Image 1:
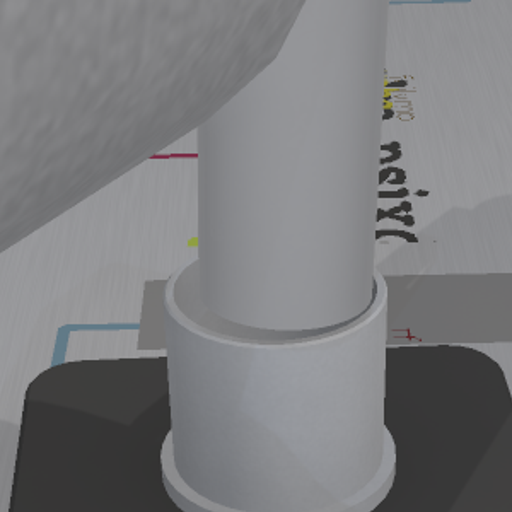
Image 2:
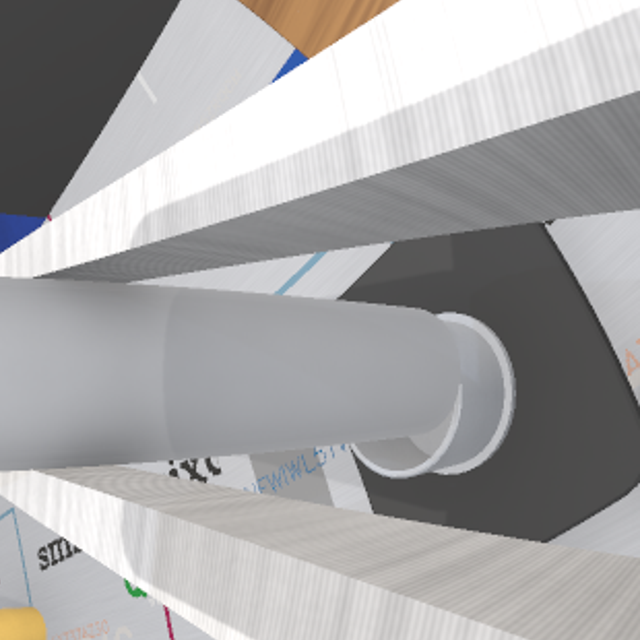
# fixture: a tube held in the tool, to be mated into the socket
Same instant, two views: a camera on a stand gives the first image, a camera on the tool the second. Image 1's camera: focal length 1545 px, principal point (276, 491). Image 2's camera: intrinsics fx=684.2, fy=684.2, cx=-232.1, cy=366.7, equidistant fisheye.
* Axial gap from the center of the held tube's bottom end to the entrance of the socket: 4 mm
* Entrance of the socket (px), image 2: (395, 397)
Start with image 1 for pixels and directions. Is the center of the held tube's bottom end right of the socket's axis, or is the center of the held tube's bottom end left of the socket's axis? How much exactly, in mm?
Right, 1 mm
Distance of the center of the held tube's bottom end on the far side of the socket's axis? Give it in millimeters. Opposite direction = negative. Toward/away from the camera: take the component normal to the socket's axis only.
-8
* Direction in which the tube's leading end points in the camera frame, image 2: [1.00, 0.00, 0.08]
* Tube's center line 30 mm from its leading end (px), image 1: (290, 78)
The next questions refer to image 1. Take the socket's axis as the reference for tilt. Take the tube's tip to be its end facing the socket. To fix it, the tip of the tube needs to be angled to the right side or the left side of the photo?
It needs to be angled to the right side.
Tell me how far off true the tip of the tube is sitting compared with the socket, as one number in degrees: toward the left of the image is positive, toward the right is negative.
2°
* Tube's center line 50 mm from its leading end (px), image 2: (249, 373)
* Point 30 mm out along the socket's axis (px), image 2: (320, 401)
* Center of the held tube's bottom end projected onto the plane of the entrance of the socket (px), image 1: (285, 314)
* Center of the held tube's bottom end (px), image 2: (412, 371)
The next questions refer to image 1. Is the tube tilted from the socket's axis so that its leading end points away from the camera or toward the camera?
Toward
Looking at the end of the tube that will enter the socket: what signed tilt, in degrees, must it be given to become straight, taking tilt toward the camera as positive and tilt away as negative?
-4°
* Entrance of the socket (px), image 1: (275, 288)
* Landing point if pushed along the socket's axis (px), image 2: (420, 371)
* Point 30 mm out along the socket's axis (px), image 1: (271, 88)
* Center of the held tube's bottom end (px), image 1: (285, 291)
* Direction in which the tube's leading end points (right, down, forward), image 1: [-0.02, 0.84, 0.54]
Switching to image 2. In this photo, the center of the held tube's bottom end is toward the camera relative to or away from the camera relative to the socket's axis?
Toward
